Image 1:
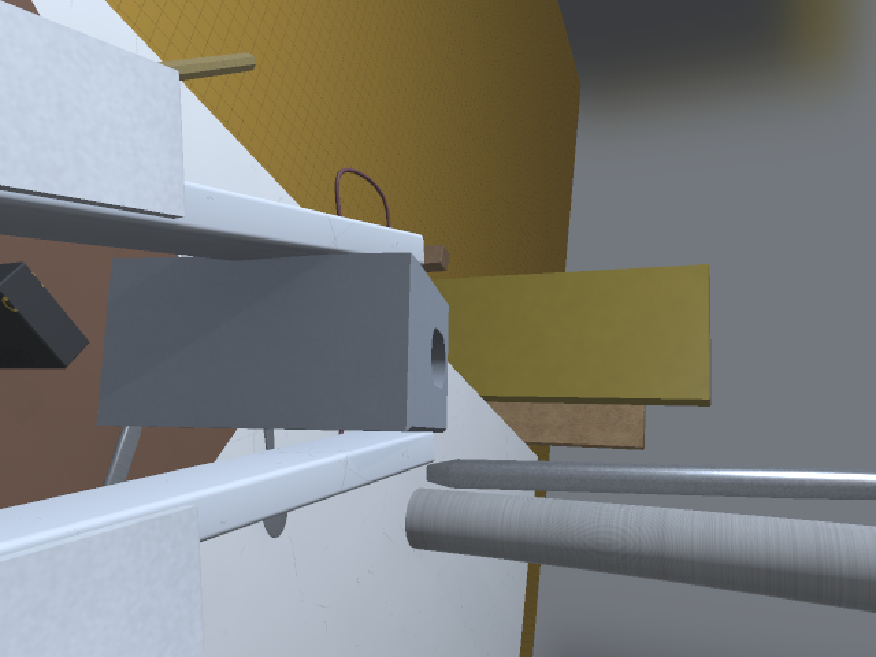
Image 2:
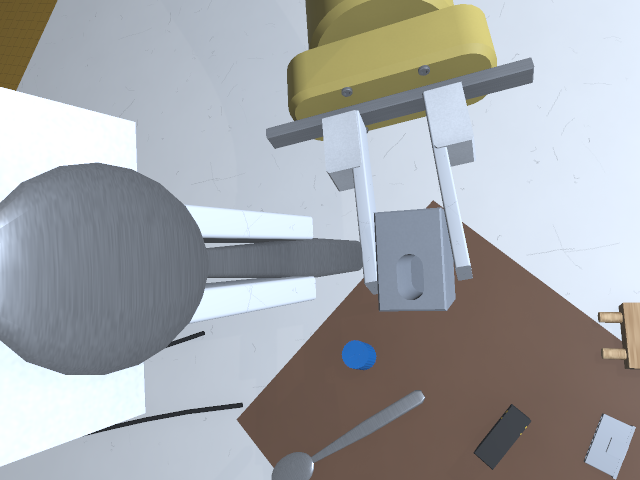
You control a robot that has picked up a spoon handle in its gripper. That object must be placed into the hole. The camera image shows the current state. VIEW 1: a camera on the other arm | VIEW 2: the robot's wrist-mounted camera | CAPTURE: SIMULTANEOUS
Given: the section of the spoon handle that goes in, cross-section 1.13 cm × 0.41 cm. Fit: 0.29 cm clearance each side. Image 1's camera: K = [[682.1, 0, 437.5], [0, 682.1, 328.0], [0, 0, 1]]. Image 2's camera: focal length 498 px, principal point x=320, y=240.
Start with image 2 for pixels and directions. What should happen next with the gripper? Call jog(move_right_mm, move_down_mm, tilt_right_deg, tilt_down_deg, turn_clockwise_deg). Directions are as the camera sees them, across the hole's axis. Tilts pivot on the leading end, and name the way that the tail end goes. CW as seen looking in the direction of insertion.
jog(19.3, 7.8, 0, 0, 0)
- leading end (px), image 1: x=429, y=472
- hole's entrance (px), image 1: x=438, y=359
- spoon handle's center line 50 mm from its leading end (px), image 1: x=765, y=481
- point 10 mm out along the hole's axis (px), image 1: x=496, y=359
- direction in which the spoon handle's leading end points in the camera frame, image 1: [-0.99, 0.00, 0.15]
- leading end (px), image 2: x=359, y=255
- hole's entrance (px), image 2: x=410, y=277
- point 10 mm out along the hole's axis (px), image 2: x=405, y=278
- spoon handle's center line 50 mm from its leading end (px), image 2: x=315, y=257
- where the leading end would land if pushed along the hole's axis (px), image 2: x=359, y=255
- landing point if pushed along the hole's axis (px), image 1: x=428, y=472
